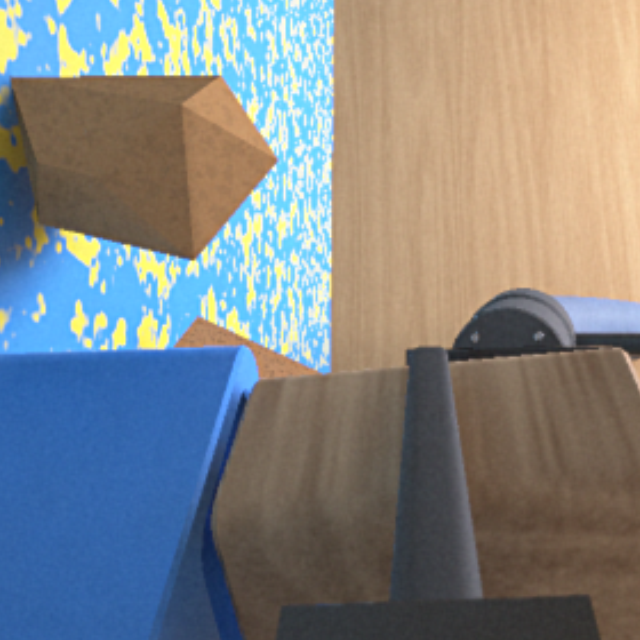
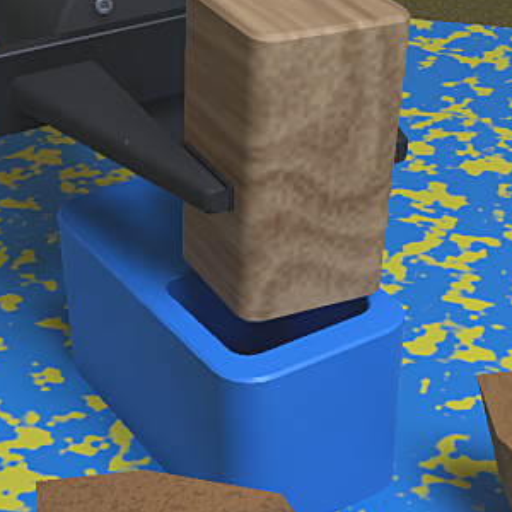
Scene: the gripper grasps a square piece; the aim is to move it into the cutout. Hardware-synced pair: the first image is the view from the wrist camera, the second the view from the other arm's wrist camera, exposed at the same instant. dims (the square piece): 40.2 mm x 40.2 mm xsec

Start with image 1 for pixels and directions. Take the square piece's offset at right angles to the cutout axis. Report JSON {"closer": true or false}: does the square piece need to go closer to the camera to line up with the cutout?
{"closer": false}
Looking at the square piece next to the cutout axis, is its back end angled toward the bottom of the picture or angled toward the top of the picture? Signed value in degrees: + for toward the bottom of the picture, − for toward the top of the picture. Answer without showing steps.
-3
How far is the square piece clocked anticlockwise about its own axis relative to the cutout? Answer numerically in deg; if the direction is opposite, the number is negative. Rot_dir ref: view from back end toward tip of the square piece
-5
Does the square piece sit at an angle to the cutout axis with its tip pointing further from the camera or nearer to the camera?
Further
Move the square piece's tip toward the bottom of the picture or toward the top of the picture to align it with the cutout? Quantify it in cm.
Down, 0.2 cm
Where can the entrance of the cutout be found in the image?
[242, 531]
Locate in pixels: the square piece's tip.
[255, 520]
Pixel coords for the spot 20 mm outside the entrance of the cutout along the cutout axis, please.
[347, 527]
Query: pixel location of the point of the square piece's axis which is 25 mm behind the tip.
[389, 509]
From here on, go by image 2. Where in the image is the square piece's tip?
[278, 272]
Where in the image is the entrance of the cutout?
[266, 294]
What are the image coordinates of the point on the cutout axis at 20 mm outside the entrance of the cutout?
[265, 226]
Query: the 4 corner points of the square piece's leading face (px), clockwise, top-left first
[181, 253], [306, 226], [380, 292], [247, 325]
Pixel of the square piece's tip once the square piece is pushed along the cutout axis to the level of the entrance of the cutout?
[278, 284]
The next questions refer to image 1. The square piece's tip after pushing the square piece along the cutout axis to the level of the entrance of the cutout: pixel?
[235, 521]
